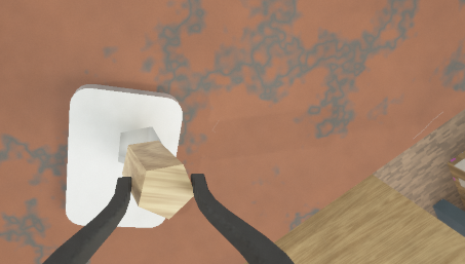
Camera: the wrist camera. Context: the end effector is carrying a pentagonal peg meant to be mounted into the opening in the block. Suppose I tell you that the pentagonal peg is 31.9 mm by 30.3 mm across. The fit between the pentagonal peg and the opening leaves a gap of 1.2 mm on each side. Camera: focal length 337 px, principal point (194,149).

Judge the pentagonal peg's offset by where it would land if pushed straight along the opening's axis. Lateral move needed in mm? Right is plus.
-2 mm

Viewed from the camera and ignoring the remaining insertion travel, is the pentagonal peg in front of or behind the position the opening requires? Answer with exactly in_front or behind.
behind

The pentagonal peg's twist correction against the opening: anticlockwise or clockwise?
The twist correction is anticlockwise.

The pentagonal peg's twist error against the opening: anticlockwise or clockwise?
The twist error is clockwise.

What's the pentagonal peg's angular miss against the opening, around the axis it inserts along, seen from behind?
7 degrees clockwise

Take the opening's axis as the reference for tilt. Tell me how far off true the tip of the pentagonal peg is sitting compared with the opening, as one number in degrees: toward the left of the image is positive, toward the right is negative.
11°

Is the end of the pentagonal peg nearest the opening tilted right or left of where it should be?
left

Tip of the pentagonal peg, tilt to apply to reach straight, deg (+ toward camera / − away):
4°

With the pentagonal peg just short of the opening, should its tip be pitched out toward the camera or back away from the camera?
Out toward the camera

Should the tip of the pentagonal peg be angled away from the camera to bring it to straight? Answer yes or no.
no
